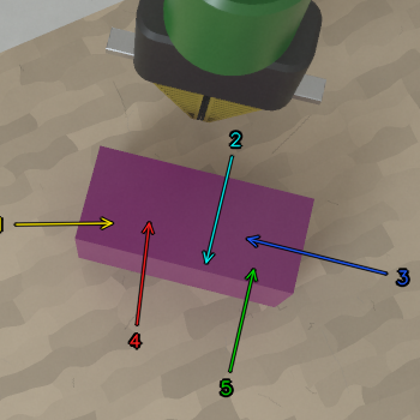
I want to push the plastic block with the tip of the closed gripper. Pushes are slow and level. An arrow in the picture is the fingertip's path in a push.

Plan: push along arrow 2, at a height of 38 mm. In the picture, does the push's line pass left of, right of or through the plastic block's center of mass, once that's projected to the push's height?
Right of it

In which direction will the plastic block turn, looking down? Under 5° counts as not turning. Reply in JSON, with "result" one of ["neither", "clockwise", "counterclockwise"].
{"result": "clockwise"}
